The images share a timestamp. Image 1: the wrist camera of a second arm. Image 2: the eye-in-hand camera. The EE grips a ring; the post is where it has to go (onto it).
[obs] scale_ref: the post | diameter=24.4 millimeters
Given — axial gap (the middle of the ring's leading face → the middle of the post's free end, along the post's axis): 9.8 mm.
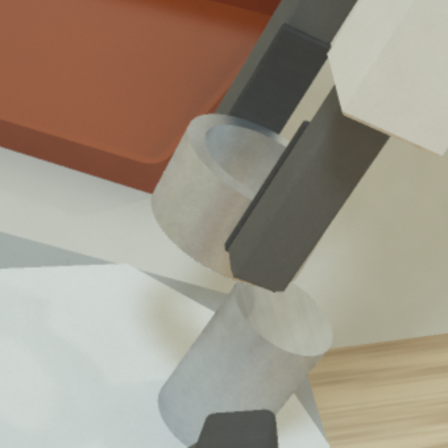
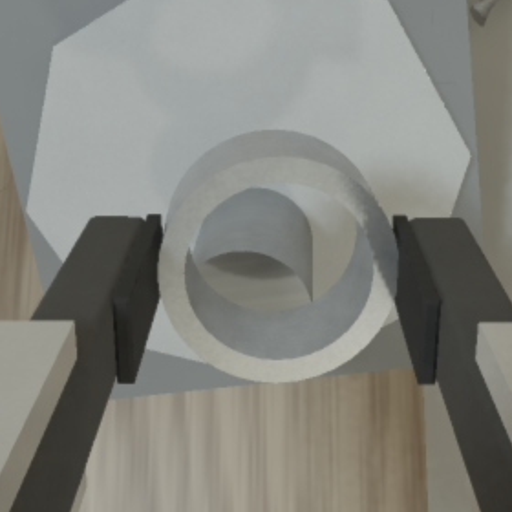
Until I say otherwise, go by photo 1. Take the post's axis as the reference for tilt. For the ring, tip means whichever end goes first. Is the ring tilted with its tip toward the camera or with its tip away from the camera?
It's tilted 4° with its tip toward the camera.

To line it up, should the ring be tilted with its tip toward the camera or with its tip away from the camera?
Tilt it 4° with its tip away from the camera.

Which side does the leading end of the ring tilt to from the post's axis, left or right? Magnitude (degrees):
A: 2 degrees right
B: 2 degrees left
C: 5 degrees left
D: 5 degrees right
D

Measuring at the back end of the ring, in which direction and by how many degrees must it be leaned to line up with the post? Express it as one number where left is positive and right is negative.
-5°
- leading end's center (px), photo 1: (226, 233)
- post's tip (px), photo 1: (284, 313)
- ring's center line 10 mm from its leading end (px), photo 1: (248, 195)
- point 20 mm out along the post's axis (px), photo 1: (333, 248)
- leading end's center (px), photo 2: (272, 234)
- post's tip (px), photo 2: (244, 314)
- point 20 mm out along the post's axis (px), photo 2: (235, 369)
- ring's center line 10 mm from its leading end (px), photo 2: (276, 255)
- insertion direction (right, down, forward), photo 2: [0.03, -0.35, 0.93]
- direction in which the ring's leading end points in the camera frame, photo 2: [-0.06, -0.31, 0.95]
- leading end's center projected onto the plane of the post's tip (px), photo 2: (275, 213)
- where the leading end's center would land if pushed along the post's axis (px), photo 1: (204, 266)
